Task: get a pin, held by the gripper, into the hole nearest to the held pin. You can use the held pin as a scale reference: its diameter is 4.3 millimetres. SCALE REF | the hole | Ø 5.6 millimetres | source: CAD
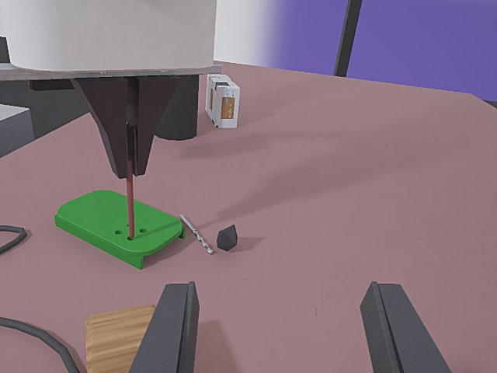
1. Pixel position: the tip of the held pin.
(132, 237)
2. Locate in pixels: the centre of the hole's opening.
(130, 238)
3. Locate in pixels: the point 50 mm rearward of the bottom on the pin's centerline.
(129, 174)
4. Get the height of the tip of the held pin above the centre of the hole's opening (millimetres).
2 mm
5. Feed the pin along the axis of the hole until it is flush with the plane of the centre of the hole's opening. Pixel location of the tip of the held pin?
(132, 239)
